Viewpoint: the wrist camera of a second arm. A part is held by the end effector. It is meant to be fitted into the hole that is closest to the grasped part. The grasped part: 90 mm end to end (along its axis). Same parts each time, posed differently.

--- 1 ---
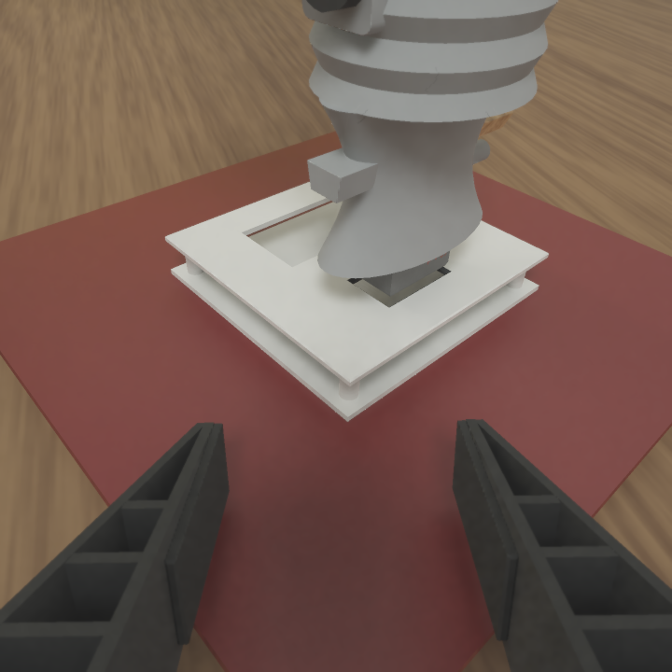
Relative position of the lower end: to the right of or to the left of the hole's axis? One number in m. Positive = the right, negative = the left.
0.000

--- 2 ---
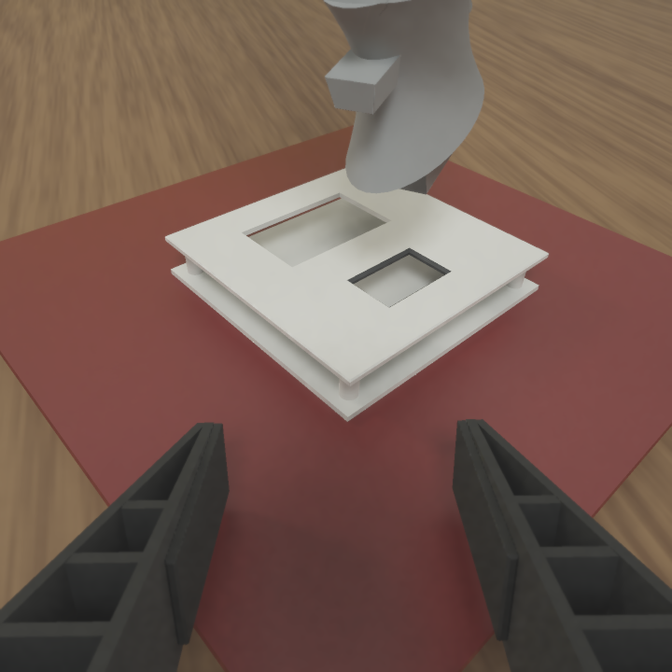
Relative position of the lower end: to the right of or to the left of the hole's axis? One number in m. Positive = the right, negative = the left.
+0.001

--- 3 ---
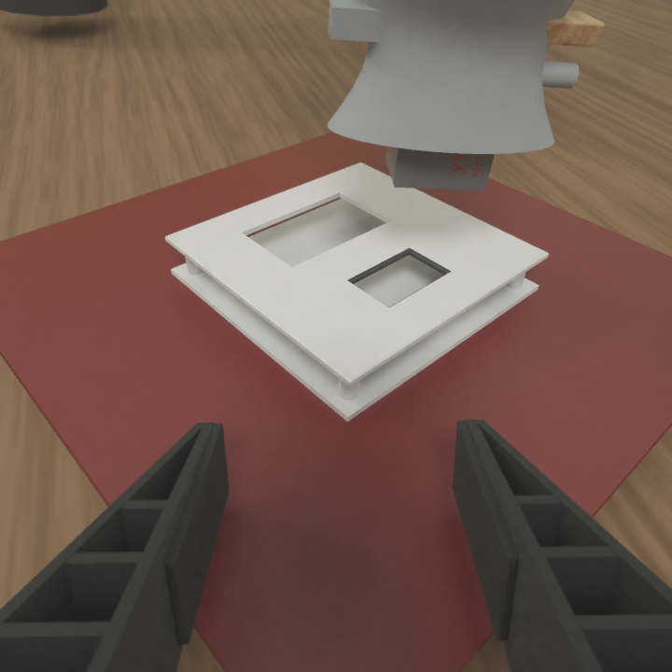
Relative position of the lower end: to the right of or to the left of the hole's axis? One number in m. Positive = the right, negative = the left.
+0.005
